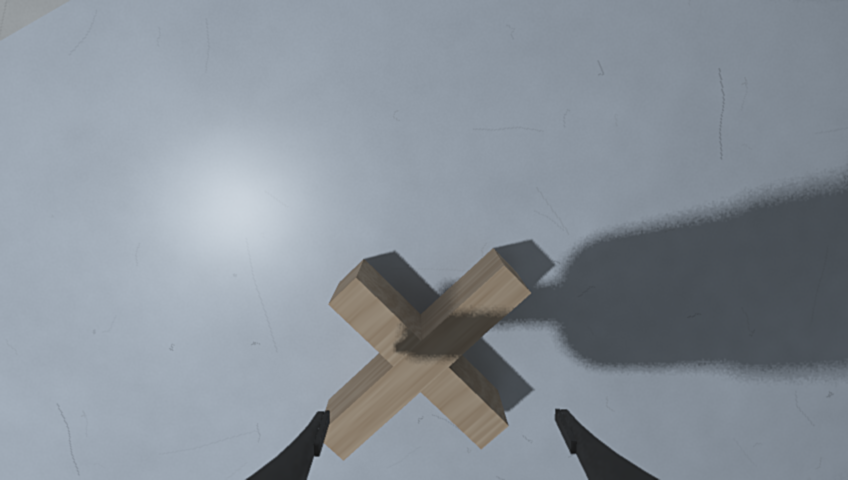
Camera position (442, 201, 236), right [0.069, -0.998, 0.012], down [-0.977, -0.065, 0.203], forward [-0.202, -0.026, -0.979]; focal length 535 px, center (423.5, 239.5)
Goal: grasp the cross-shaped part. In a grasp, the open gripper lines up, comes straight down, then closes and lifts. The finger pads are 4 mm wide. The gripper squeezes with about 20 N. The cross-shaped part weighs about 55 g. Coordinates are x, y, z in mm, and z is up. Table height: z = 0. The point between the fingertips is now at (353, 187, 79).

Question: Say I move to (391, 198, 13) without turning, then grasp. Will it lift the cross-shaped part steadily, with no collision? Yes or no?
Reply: No
